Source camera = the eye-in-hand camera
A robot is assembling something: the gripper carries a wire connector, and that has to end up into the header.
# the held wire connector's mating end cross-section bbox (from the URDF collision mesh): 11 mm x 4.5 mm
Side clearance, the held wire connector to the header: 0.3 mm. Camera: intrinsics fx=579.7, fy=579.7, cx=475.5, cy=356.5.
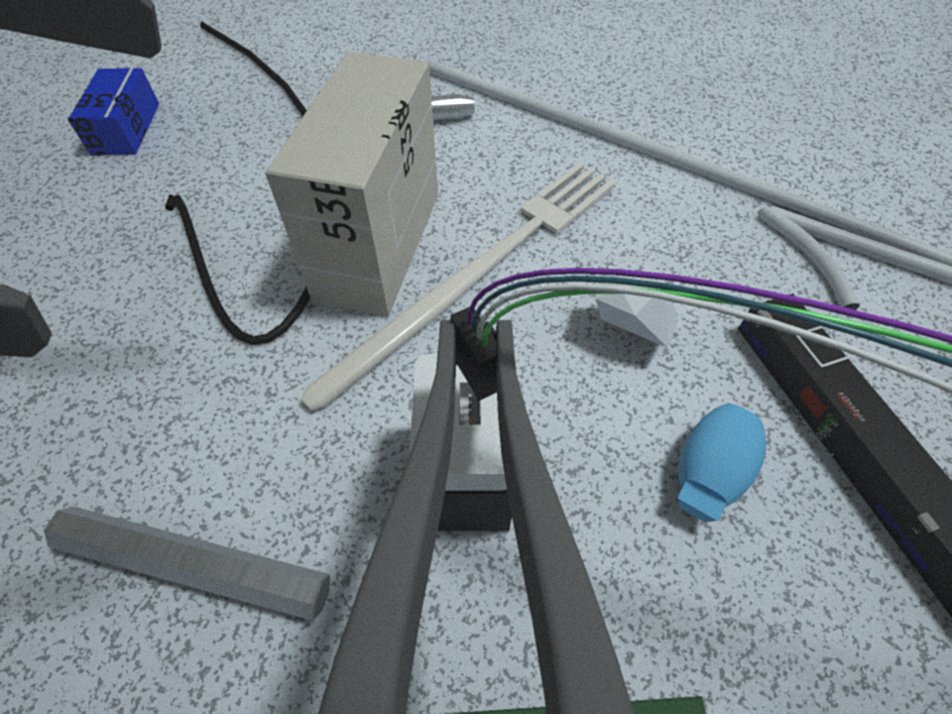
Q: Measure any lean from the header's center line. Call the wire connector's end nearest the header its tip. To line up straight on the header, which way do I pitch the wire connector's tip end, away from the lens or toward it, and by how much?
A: Toward the lens, 3.5°
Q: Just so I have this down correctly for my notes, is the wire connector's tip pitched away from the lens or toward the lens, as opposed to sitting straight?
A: Away
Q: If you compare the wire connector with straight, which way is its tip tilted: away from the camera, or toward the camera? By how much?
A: Away from the camera, 3.5 degrees
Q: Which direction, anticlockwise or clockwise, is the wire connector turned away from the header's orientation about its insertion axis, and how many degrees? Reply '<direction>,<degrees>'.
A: anticlockwise,28.4
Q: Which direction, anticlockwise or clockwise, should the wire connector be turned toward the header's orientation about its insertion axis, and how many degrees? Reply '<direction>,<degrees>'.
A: clockwise,28.4
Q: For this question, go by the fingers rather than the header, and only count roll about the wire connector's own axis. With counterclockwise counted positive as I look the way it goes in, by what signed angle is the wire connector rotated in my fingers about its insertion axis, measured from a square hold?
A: 28.4°
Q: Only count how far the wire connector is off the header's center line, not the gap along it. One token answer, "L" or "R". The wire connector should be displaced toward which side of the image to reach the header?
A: L
